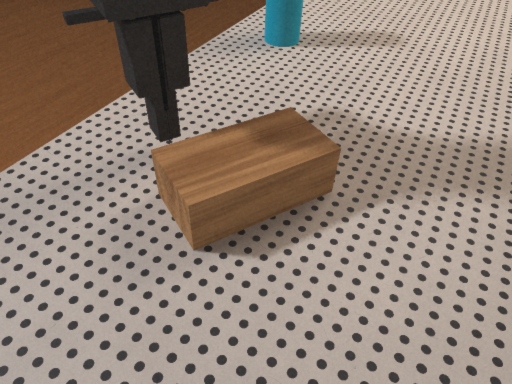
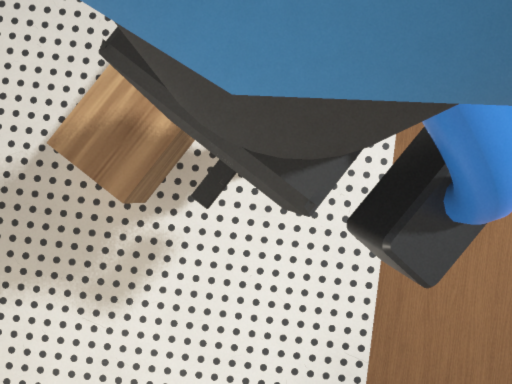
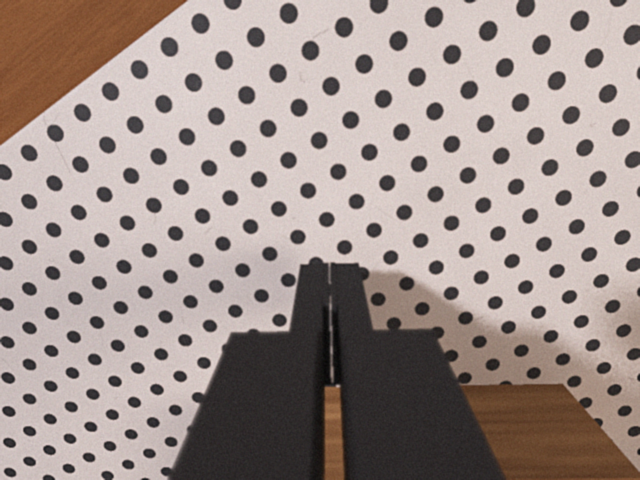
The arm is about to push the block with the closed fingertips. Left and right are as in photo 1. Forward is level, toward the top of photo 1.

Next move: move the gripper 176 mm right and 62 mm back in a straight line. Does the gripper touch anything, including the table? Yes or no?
Yes
